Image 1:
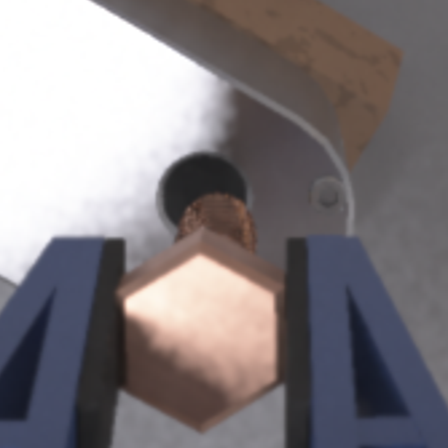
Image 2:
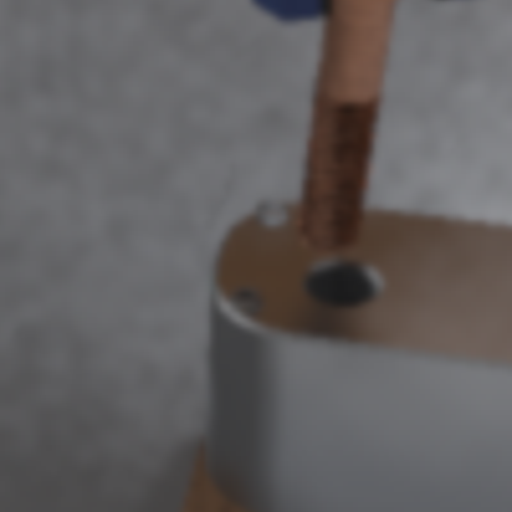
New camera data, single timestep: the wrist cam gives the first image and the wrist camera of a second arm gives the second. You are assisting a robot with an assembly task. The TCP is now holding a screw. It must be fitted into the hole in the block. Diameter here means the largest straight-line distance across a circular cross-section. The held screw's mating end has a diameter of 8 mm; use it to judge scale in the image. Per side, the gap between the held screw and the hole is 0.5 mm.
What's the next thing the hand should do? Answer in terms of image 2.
Swing the screw's rear end 3° left and 6° away from the camera, pivoting on its tip. Shift the screw 2.2 mm right and 0.9 mm toward the camera. Then guide it straight in.
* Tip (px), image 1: (217, 232)
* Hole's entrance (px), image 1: (204, 198)
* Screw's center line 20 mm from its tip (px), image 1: (211, 270)
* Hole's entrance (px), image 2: (341, 282)
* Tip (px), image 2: (327, 234)
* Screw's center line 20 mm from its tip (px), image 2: (346, 105)
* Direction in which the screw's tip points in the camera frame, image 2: [-0.10, 0.76, 0.65]
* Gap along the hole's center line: 6.5 mm
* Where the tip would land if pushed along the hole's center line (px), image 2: (324, 277)
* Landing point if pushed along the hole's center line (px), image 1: (219, 214)
